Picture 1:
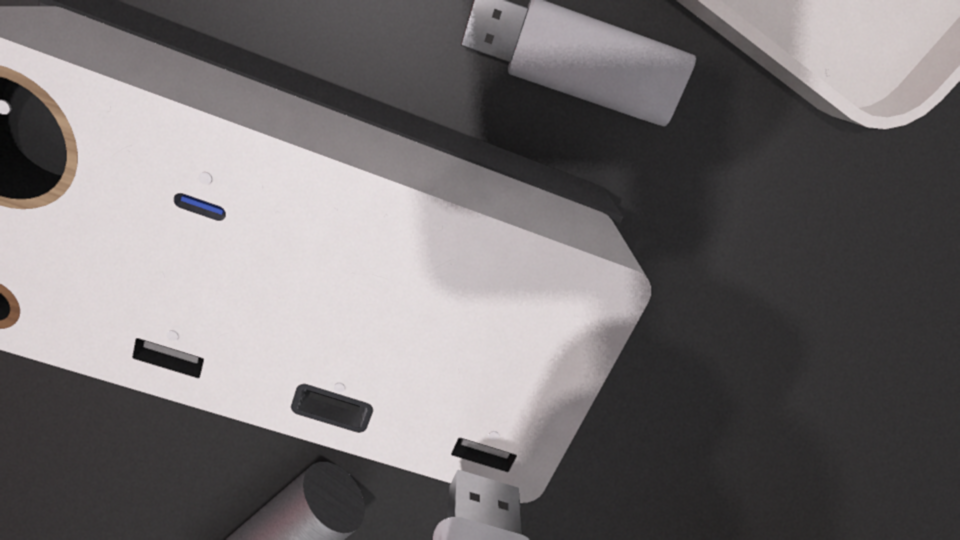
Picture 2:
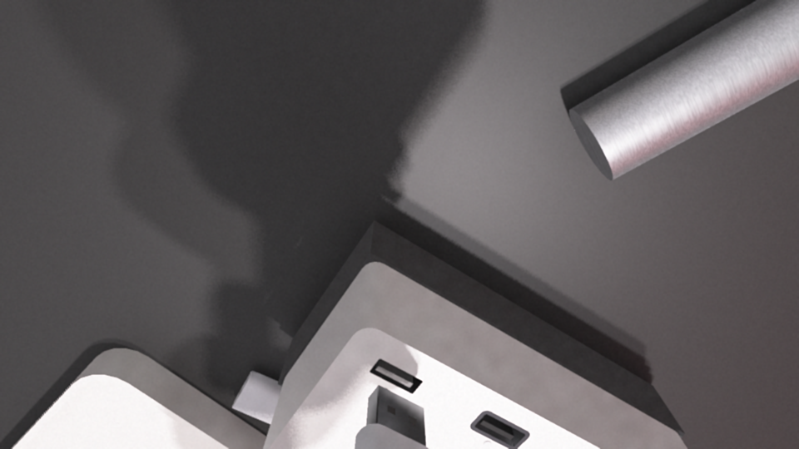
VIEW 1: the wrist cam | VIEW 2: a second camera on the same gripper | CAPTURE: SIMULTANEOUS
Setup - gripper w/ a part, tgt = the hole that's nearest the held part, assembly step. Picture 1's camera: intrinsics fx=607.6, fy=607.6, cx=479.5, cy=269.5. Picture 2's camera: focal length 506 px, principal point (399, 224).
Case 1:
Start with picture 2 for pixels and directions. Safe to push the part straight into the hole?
Yes. It's lined up and straight, so guide it straight in.
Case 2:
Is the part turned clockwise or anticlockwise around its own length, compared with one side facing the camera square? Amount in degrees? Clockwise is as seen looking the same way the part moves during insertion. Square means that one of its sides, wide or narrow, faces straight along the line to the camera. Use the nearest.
33° clockwise
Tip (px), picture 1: (484, 486)
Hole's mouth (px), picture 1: (483, 455)
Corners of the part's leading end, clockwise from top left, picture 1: (457, 468), (519, 486), (510, 504), (448, 486)
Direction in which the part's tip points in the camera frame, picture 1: [0.00, -0.40, 0.92]
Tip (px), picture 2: (396, 402)
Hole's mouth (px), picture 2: (396, 376)
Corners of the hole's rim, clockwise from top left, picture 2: (379, 358), (423, 381), (412, 394), (368, 371)
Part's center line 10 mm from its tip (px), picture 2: (396, 438)
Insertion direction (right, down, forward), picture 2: [0.00, -0.40, 0.92]
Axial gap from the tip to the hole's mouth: 8 mm
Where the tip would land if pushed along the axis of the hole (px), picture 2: (396, 376)
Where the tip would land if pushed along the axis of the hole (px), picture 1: (483, 455)
